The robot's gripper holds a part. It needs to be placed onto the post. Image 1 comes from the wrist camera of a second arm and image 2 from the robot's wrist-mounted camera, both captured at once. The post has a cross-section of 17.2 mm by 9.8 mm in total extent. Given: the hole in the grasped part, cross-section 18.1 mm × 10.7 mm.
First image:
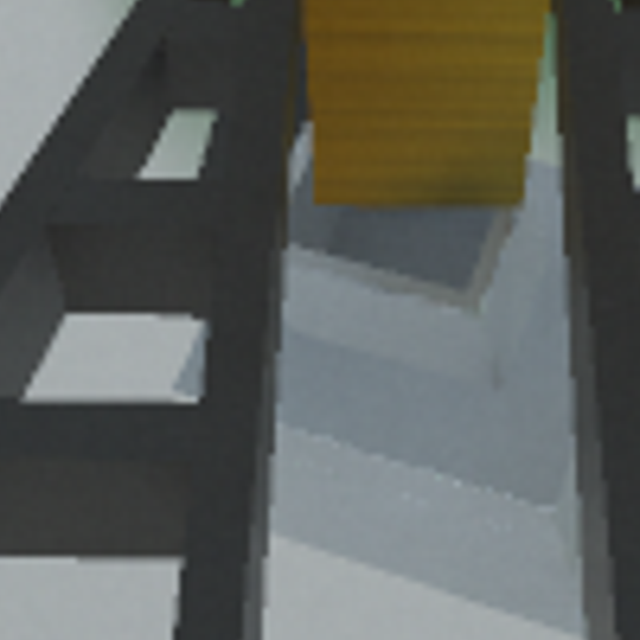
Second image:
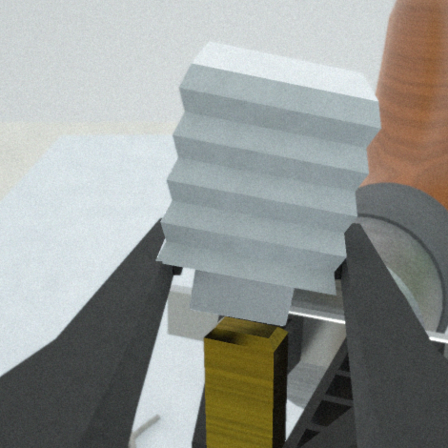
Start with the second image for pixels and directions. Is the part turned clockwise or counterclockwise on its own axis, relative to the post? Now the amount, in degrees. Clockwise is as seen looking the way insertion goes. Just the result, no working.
counterclockwise, 20°

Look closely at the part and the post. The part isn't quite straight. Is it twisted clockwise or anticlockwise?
anticlockwise

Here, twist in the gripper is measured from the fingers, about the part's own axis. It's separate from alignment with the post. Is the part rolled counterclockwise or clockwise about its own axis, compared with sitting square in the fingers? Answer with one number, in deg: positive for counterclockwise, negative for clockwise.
0

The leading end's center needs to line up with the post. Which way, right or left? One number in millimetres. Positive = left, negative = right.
-1.6

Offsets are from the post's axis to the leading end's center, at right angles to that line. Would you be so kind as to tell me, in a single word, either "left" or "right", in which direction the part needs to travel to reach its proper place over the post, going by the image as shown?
right

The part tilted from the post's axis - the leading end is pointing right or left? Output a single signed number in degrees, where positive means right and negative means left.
-10

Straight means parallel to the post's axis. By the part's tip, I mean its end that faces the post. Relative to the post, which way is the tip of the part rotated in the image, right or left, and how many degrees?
Left, 10 degrees

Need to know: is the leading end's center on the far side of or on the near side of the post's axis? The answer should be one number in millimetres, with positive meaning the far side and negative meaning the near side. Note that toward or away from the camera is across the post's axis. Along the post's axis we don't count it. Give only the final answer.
2.5

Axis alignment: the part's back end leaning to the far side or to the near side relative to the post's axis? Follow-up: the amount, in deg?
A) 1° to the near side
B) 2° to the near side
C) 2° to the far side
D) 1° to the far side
B

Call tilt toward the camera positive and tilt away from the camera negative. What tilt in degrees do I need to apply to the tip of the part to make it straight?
+2°
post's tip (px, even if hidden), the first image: (418,166)
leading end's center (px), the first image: (389,211)
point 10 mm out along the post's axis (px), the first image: (416,221)
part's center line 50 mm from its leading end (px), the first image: (470,440)
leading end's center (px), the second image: (239,302)
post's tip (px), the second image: (246,327)
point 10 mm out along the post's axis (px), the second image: (246,287)
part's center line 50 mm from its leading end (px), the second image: (282,86)
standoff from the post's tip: 5.0 mm
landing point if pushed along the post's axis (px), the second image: (239,322)
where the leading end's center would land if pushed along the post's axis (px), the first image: (389,183)

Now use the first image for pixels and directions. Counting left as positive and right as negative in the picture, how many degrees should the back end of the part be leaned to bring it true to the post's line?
10°

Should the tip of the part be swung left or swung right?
It should be swung right.
